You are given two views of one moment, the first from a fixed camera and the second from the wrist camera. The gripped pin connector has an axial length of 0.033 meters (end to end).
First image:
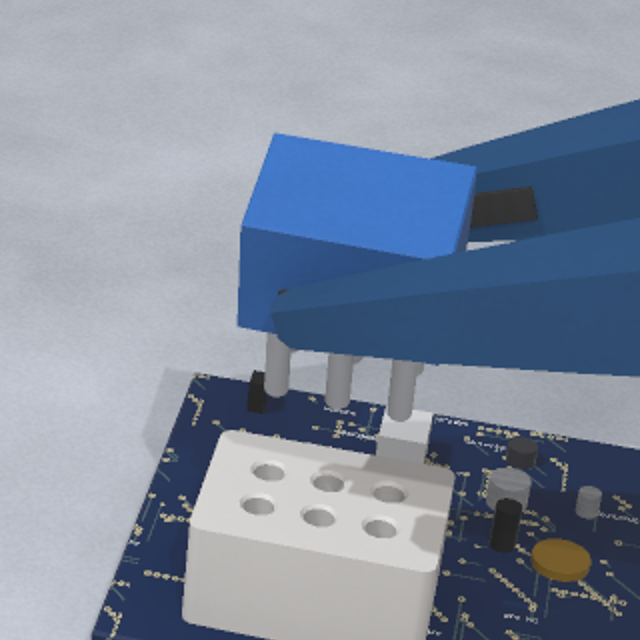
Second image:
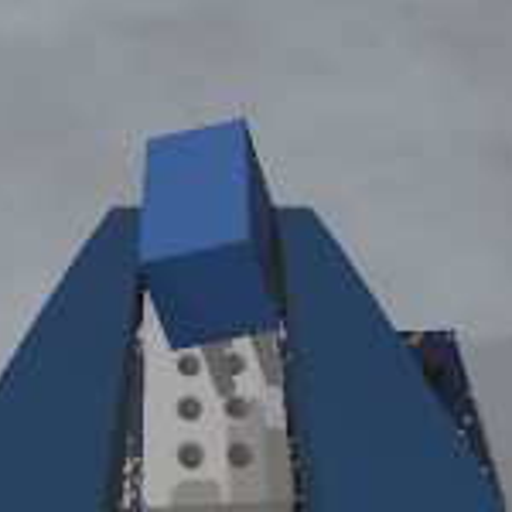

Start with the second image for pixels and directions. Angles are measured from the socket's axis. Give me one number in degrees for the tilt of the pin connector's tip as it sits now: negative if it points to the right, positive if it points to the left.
-16°

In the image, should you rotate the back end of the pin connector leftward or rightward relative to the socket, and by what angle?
Rightward, 16°

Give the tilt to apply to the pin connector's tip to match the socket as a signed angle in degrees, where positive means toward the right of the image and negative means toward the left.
-16°

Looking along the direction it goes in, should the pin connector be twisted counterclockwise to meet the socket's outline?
Yes.

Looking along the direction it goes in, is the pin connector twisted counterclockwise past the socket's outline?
No.

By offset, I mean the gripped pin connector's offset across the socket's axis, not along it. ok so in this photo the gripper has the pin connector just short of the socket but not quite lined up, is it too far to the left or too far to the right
too far to the right
